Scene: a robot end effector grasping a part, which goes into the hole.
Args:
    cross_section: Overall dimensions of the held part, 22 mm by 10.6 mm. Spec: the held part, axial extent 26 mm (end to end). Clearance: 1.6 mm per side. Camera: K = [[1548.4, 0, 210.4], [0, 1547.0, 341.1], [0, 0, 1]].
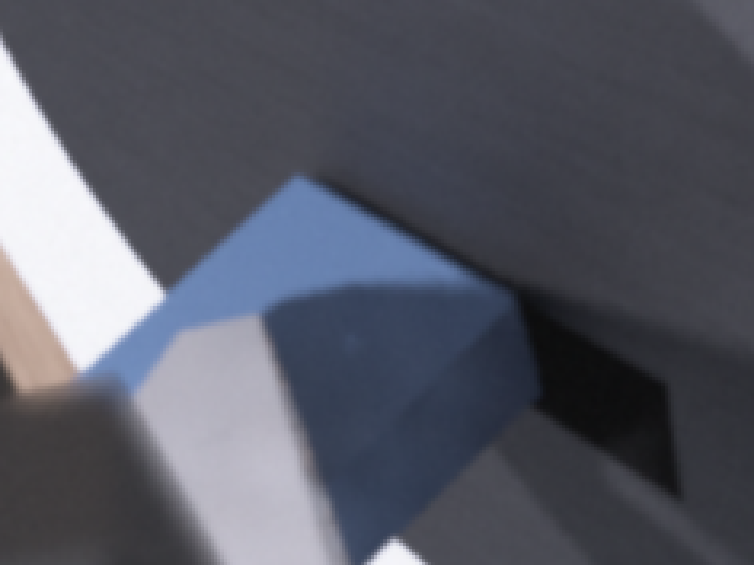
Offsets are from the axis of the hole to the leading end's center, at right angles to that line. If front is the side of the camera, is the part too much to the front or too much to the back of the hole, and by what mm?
Too much to the back, 3 mm.
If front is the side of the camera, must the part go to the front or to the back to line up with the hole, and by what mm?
To the front, 3 mm.
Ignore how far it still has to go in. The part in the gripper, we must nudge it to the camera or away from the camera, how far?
To the camera, 3 mm.
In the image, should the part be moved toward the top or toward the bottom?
Bottom
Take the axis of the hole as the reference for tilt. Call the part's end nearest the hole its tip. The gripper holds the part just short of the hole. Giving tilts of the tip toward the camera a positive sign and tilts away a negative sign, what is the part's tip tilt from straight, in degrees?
+2°
